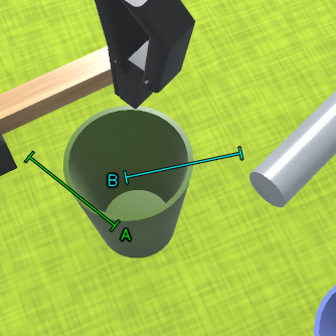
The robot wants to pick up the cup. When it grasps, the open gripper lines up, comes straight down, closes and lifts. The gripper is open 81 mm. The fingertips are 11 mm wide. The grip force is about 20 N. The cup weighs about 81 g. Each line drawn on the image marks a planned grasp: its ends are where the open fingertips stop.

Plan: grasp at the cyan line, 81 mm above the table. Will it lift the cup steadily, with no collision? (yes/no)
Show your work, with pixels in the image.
Open fingertips: [125, 177] and [240, 153]
Way in: clear.
The fingers overlap it by 23 mm from their tips.
Width at the pads: 6 mm
Once gripped, the pads press on it about 5° from head-on.
Weight: about 81 g
Center of mass: [133, 196], 39 mm horizontally from the middle of where it's gripped
The pads can hold that.
Answer: yes
